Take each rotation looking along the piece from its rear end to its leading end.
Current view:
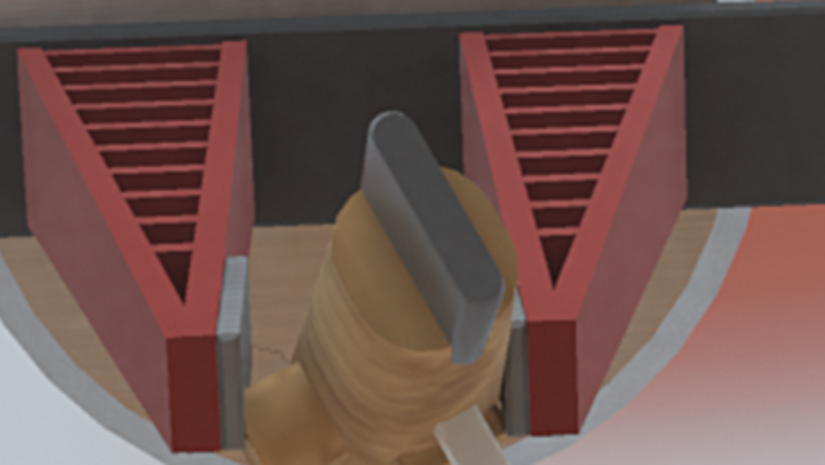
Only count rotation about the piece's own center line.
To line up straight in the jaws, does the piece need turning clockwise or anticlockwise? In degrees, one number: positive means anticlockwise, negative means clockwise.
+27
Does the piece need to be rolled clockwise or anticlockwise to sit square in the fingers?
anticlockwise
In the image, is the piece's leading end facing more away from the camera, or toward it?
toward
